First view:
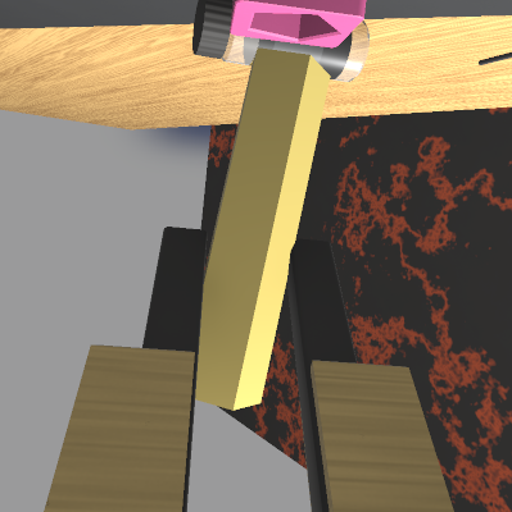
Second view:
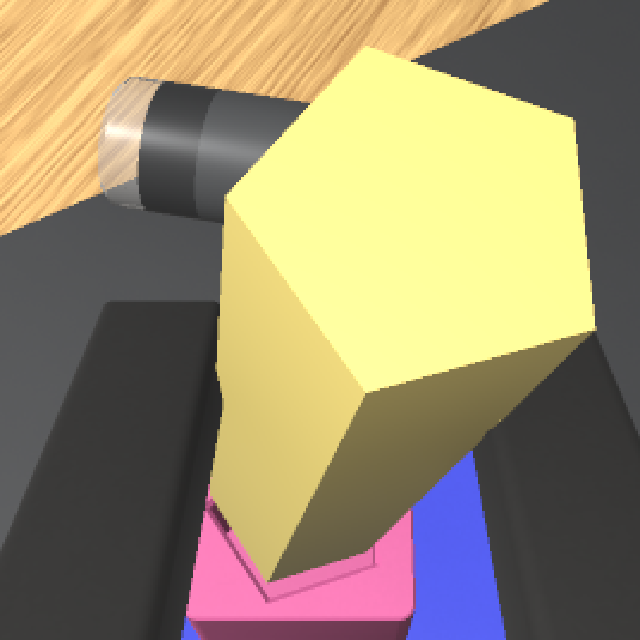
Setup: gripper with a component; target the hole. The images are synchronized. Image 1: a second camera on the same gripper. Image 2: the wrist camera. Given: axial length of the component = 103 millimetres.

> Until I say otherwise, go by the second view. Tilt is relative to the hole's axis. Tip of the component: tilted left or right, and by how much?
Left by 6°
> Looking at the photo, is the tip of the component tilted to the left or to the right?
To the left.
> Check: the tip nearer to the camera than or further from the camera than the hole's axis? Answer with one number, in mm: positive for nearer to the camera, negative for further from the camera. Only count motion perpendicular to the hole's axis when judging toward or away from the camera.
2.1
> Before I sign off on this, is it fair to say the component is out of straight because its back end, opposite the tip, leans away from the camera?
No
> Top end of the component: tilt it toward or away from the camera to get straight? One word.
away
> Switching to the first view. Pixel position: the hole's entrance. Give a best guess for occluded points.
(291, 27)
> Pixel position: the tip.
(288, 65)
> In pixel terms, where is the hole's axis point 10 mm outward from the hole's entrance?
(288, 58)
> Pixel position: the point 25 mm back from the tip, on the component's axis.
(271, 141)
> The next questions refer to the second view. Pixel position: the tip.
(297, 497)
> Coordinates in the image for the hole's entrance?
(300, 507)
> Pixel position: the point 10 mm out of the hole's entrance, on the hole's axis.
(298, 488)
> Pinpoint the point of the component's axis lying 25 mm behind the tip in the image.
(312, 462)
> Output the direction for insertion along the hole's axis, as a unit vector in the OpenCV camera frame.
[0.00, 0.53, 0.85]
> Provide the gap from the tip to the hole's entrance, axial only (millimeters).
12.6
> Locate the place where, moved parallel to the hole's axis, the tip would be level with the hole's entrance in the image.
(299, 519)
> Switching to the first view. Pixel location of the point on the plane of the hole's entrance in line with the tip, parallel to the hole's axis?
(292, 25)
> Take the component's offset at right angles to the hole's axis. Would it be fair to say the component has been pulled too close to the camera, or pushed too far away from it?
pulled
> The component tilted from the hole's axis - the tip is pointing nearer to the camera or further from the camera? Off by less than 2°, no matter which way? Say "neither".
Further
